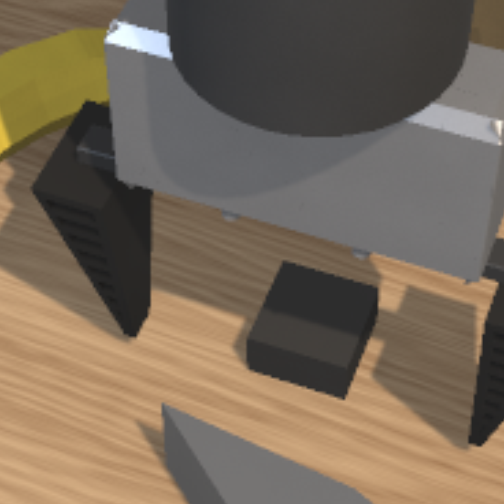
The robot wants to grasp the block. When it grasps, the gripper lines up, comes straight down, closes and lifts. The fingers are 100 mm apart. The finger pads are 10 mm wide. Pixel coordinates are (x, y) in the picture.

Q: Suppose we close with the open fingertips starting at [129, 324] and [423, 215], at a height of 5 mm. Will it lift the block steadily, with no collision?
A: No.
